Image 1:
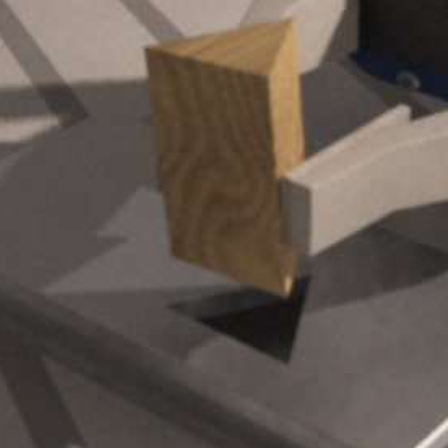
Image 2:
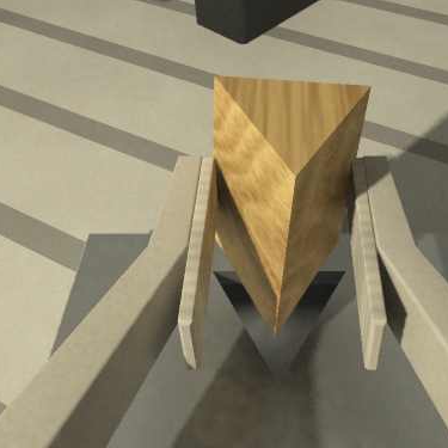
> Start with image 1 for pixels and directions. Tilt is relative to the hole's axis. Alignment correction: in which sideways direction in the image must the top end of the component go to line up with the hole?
Right

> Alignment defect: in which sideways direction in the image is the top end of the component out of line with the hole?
Left

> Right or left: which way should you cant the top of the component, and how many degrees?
Right, 4 degrees

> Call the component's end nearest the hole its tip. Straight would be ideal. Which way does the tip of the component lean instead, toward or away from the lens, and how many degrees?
Toward the lens, 3°

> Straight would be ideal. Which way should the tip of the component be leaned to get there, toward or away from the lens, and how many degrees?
Away from the lens, 3°

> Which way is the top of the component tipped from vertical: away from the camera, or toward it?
away

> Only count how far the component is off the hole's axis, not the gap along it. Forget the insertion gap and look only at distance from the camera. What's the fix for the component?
Move it away from the camera.
